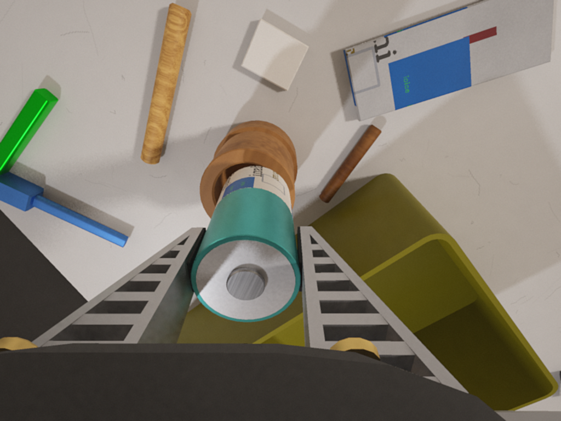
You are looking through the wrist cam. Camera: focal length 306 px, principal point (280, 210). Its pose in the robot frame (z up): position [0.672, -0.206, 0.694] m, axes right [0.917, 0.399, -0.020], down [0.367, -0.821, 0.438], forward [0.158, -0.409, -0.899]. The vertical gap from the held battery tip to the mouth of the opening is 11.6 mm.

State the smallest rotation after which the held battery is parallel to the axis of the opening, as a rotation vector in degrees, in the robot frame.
[1, -2, 0]

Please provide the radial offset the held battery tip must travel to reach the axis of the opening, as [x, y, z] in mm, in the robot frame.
[-3.0, -5.7, 0.0]
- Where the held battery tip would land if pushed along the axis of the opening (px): (258, 187)
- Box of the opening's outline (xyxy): [213, 163, 280, 225]
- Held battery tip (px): (256, 198)
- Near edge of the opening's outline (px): (255, 165)

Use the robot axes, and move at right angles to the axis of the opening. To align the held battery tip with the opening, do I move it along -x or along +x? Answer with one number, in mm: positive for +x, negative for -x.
-3.0

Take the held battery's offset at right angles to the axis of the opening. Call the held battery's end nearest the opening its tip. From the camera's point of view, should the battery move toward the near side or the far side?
Toward the far side.

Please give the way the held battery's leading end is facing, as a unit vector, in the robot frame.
[-0.04, -0.02, -1.00]
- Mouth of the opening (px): (247, 195)

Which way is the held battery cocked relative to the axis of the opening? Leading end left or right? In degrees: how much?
2.4° left

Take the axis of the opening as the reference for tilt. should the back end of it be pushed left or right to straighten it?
left

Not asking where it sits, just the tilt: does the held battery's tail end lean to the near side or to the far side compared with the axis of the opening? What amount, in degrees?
0.9° to the near side
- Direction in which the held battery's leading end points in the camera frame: [-0.02, -0.43, 0.90]
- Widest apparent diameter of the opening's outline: 67 px
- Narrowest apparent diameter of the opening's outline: 61 px

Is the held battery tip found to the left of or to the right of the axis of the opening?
Right

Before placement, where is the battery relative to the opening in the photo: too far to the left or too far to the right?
It's too far to the right.
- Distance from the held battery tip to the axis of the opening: 6.4 mm
